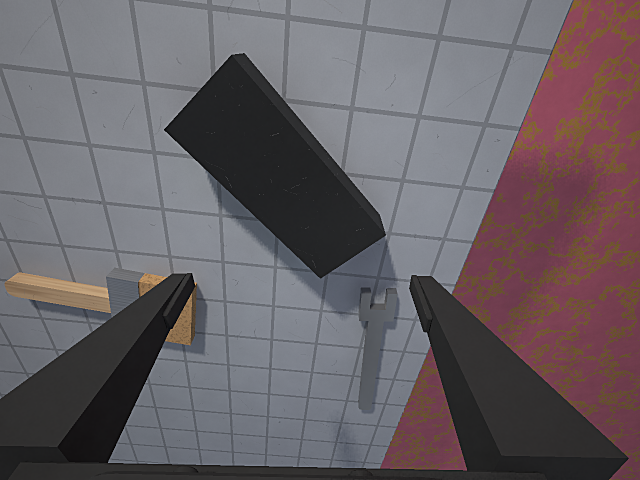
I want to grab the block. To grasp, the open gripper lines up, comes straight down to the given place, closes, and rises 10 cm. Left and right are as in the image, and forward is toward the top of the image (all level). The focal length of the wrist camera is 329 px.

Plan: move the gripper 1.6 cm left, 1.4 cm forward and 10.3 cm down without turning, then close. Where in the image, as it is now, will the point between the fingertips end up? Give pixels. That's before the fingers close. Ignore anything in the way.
[288, 166]

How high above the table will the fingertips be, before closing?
1.9 cm

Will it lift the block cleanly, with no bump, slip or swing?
No.

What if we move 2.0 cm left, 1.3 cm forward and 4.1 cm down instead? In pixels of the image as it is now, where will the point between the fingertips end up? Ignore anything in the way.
[266, 209]

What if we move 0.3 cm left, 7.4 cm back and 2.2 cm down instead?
[303, 357]
